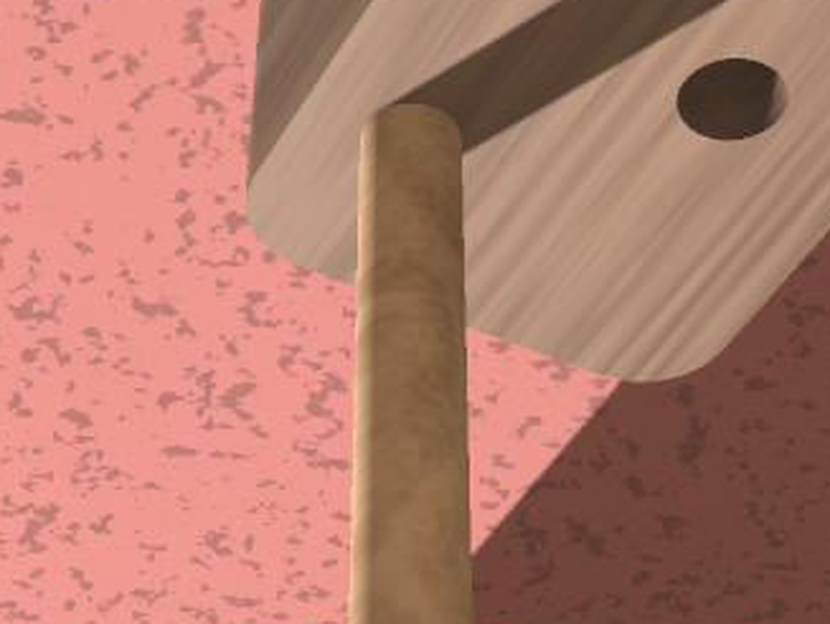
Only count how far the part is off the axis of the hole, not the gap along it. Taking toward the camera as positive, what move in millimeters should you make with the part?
1.2 mm
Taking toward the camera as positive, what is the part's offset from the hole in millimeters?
-1.2 mm
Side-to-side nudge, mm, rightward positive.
16.8 mm
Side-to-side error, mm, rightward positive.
-16.8 mm
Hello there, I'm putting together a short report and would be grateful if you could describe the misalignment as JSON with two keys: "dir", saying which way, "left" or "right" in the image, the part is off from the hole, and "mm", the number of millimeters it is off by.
{"dir": "left", "mm": 16.8}
